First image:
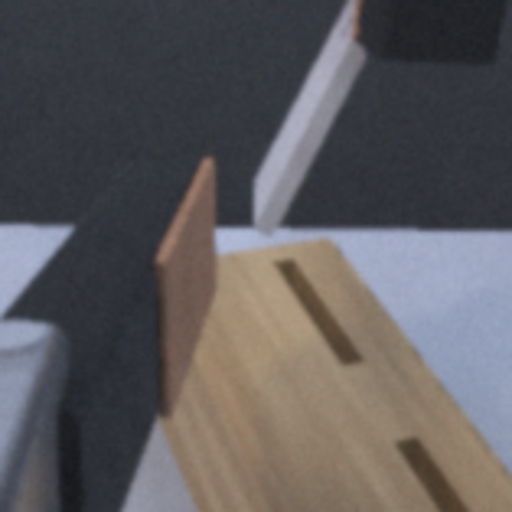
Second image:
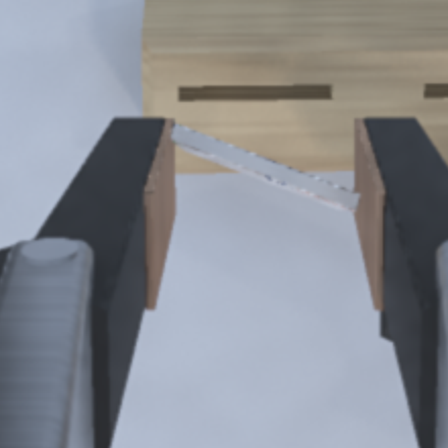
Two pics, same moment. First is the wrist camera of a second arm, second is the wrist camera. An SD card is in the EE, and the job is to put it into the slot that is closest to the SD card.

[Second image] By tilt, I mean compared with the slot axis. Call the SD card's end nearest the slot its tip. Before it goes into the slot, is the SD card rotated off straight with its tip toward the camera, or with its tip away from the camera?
It's rotated with its tip away from the camera.

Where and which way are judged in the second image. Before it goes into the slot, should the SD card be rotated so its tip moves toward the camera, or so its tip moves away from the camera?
It should be rotated so its tip moves toward the camera.

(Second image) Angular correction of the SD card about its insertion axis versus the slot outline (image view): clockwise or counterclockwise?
counterclockwise

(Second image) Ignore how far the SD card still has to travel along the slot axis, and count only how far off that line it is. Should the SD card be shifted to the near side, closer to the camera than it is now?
Yes

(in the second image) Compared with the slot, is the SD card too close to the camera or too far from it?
Too far

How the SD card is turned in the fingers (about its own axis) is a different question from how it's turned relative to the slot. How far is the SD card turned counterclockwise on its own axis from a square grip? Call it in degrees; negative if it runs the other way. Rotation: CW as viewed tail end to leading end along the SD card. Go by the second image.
-21
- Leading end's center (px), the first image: [262, 208]
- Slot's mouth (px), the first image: [316, 308]
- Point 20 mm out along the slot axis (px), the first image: [320, 148]
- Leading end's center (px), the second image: [264, 173]
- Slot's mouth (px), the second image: [256, 93]
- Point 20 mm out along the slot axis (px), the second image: [265, 151]
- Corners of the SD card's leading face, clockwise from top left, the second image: [191, 138], [343, 196], [338, 210], [186, 151]
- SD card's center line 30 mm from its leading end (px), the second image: [264, 167]
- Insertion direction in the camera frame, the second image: [-0.07, -0.31, 0.95]
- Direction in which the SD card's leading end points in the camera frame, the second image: [0.00, 0.20, 0.98]
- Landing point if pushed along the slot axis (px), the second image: [258, 131]
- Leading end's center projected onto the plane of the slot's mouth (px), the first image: [260, 320]

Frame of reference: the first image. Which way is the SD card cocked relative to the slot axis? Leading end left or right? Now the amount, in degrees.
Left, 26°

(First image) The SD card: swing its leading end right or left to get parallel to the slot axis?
Right
